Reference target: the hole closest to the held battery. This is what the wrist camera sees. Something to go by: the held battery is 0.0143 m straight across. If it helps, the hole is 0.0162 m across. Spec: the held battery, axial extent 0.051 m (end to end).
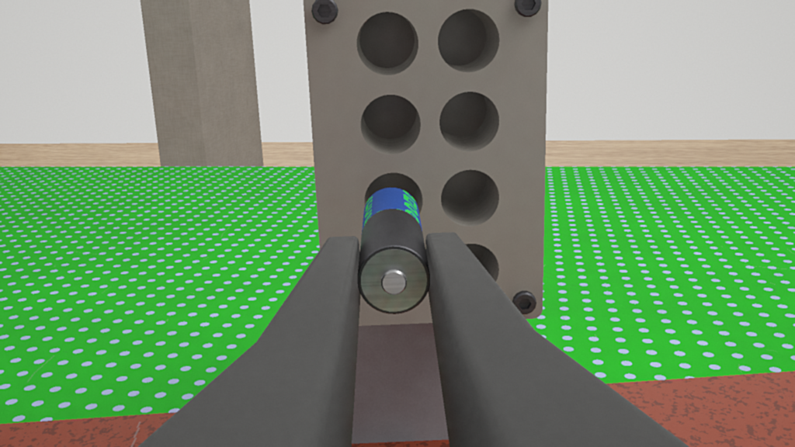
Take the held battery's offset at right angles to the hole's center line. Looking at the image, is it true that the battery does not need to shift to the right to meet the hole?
No
